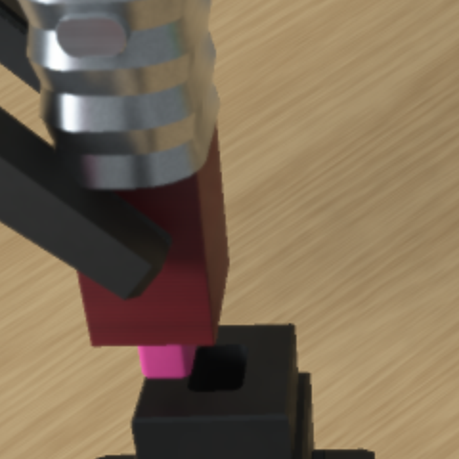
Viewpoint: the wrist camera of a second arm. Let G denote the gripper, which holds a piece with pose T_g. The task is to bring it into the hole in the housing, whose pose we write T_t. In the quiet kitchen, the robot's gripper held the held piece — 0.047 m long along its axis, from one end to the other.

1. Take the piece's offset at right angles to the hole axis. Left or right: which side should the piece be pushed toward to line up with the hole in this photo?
right
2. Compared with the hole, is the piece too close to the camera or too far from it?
Too close
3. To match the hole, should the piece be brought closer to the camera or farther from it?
Farther
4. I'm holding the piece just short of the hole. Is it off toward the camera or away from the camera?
It's off toward the camera.
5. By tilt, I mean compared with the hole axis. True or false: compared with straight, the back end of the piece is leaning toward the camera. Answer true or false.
true
